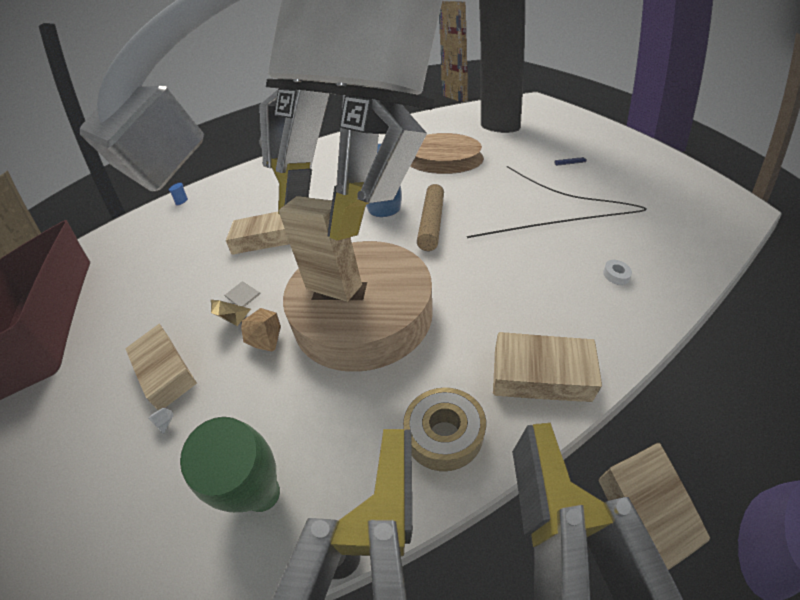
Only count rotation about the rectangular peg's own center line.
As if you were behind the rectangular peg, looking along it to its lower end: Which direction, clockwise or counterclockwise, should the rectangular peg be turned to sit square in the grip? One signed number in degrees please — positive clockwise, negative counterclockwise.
9
